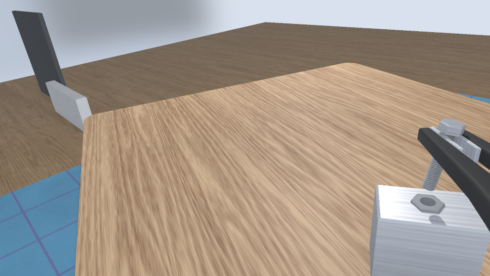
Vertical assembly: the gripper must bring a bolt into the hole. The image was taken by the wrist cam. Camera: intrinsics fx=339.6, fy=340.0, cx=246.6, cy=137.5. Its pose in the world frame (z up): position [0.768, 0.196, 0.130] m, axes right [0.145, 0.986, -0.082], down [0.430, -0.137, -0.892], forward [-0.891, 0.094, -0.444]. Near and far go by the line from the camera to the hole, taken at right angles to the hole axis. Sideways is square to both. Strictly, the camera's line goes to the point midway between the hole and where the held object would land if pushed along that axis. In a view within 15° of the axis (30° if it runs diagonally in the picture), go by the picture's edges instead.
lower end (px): (428, 187)
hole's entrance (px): (427, 201)
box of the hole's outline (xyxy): [419, 197, 435, 206]
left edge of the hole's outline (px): (419, 199)
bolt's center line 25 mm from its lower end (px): (449, 133)
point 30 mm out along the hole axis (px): (440, 137)
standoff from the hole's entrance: 6 mm
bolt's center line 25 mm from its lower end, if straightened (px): (438, 132)
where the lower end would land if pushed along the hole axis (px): (425, 200)

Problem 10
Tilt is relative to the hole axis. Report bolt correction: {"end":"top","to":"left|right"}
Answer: {"end":"top","to":"left"}

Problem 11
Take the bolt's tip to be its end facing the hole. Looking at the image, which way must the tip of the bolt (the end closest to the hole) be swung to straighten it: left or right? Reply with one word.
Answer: right

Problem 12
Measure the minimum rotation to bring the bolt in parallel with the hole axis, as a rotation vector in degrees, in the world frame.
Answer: [8, -2, 0]

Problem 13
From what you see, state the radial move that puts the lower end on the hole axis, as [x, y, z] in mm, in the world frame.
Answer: [1.0, 0.3, 0.0]

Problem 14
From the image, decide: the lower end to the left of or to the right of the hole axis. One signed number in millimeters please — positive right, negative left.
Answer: -1

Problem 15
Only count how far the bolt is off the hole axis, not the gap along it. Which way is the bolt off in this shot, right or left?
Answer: It's off to the left.
